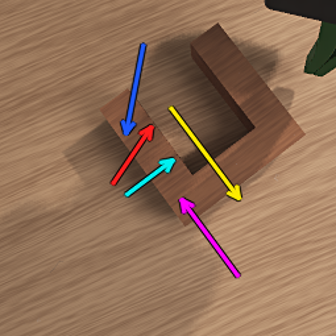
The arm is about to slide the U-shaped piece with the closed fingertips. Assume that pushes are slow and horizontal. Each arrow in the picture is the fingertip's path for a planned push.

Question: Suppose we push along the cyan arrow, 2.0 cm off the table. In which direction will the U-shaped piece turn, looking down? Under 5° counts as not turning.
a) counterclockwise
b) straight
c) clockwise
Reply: b
